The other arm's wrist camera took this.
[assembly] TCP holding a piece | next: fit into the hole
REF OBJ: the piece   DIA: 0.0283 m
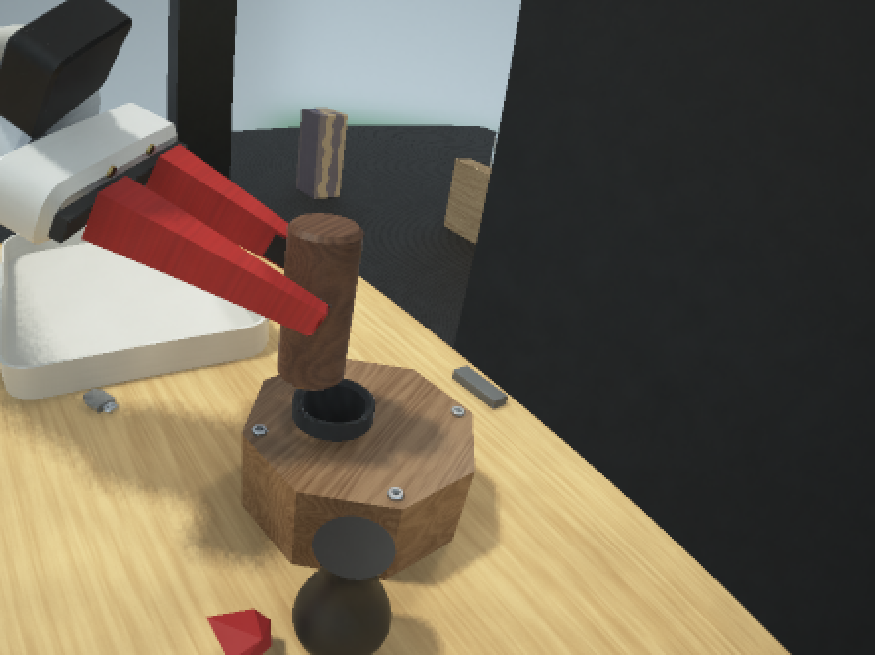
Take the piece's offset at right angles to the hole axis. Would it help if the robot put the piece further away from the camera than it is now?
Yes

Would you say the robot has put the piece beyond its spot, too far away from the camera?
No

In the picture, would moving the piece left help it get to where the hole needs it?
No
